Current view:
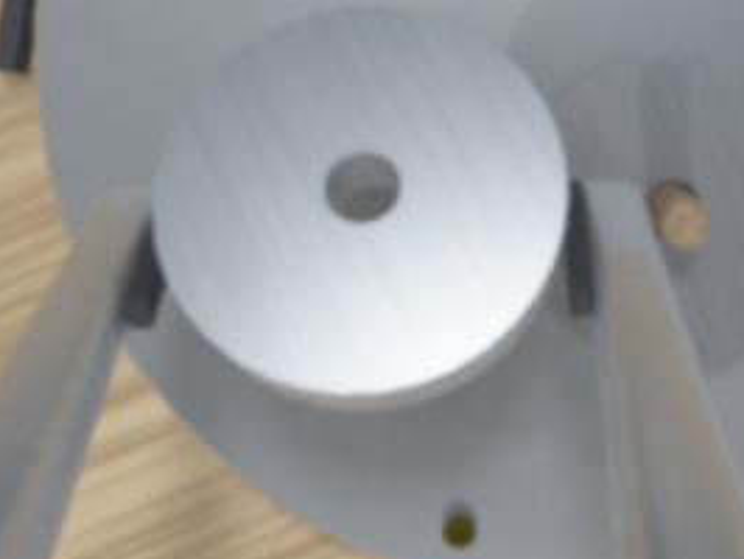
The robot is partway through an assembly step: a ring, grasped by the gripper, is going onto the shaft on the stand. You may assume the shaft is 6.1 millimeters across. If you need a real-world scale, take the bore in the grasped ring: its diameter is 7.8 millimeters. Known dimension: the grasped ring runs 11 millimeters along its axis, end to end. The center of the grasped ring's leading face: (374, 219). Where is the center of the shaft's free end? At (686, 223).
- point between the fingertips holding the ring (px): (376, 196)
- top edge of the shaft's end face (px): (686, 203)
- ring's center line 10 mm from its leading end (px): (363, 189)
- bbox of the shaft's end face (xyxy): [666, 203, 706, 243]
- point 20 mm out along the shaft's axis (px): (716, 251)
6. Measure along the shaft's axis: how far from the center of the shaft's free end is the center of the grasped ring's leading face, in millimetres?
Unclear when looking along the axis: about 0 to 14 mm. A look from the side would settle it.
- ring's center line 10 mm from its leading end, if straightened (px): (364, 233)
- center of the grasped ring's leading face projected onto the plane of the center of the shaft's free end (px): (383, 206)
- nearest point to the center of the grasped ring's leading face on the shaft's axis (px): (702, 237)
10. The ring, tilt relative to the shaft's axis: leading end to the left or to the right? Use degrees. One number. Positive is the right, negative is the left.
1
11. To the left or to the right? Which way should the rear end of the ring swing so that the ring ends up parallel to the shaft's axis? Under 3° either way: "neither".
neither
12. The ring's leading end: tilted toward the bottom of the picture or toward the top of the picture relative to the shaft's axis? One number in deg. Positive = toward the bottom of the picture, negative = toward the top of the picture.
26
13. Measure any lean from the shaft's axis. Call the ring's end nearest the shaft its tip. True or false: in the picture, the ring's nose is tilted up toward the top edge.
False
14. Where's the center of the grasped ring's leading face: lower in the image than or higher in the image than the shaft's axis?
higher
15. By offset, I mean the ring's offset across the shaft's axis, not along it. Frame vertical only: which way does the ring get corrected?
Toward the bottom
